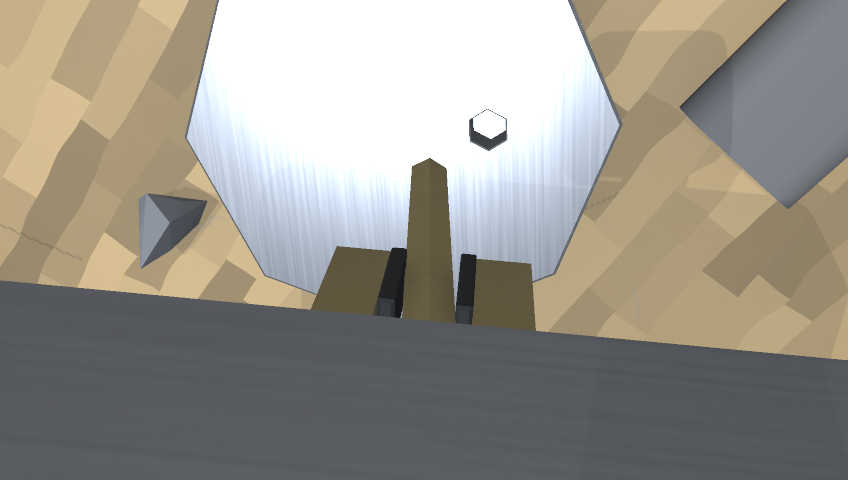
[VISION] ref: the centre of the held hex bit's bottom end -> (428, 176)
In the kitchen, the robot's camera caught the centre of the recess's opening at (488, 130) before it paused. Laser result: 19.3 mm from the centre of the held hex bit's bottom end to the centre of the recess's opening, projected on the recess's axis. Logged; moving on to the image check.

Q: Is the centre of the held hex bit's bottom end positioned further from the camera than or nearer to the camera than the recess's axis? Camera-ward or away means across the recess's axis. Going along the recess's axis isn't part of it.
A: Further

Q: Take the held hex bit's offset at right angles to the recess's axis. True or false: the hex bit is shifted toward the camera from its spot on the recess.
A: False

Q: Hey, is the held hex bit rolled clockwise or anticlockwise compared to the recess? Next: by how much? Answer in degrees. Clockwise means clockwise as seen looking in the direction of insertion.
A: Clockwise, 7°

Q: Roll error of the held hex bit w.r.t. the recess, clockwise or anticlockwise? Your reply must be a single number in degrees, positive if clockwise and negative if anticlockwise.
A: 7

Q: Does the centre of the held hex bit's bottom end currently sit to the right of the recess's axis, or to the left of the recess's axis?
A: Left

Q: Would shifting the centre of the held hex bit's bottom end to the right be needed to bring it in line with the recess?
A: Yes

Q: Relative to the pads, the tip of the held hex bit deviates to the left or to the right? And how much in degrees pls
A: Left, 4°

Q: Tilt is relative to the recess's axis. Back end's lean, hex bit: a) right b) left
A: a

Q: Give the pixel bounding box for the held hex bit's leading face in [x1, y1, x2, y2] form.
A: [413, 160, 443, 191]

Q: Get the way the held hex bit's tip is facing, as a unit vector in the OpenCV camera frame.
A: [0.00, -0.39, 0.92]

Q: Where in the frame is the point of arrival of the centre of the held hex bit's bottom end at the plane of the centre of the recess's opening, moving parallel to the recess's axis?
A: (438, 151)
